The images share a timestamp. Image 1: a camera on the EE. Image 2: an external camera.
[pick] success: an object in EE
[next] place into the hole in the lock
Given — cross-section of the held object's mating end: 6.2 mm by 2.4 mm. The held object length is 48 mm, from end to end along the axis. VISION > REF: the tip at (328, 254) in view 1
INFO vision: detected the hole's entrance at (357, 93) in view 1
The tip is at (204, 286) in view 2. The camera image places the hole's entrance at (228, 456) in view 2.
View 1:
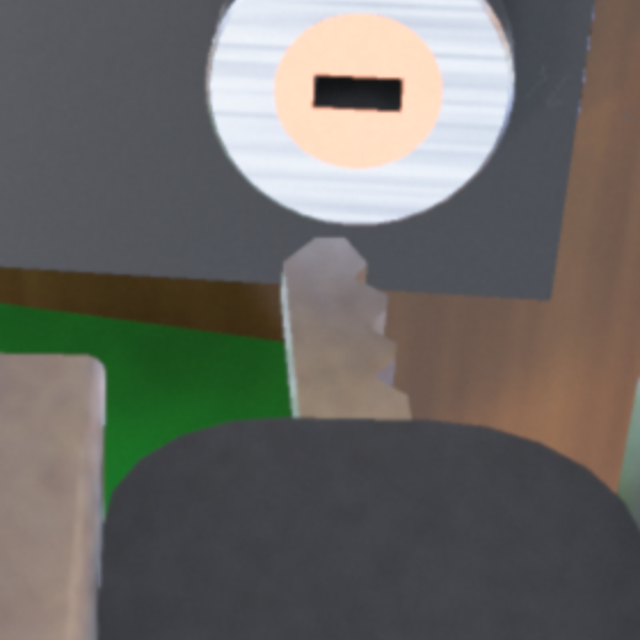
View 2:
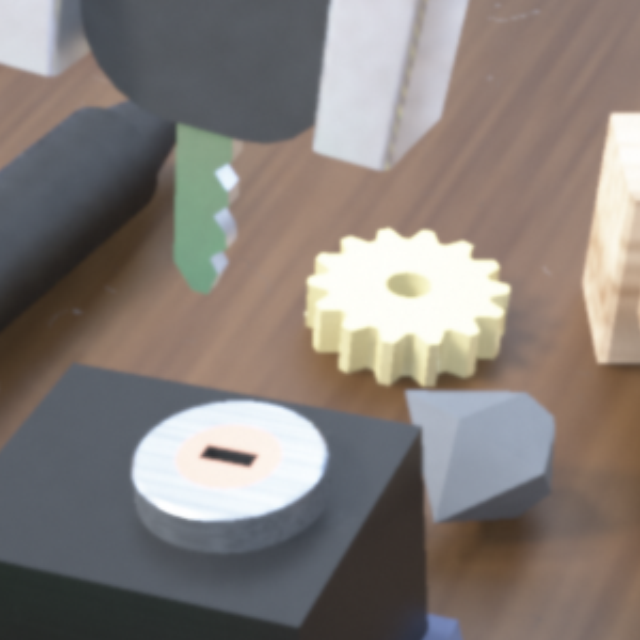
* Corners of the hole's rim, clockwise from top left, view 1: (313, 73), (404, 78), (401, 112), (312, 107)
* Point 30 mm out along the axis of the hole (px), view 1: (333, 315)
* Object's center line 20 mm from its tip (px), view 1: (354, 443)
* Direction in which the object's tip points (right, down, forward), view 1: [0.00, -0.64, 0.77]
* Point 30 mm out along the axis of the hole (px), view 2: (205, 224)
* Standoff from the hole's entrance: 22.5 mm
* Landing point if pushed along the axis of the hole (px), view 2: (222, 456)
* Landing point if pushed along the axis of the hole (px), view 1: (347, 95)
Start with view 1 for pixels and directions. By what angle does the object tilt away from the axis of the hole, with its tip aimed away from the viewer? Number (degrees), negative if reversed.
0
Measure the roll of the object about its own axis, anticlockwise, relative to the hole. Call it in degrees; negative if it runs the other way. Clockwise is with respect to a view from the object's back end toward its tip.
-2
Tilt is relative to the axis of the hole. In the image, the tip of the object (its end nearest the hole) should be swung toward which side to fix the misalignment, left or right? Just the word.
right
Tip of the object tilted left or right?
Left
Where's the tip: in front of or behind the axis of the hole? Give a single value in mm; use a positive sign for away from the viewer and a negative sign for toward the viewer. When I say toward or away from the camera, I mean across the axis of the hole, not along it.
0.3
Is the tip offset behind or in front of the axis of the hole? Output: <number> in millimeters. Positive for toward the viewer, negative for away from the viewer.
-0.3
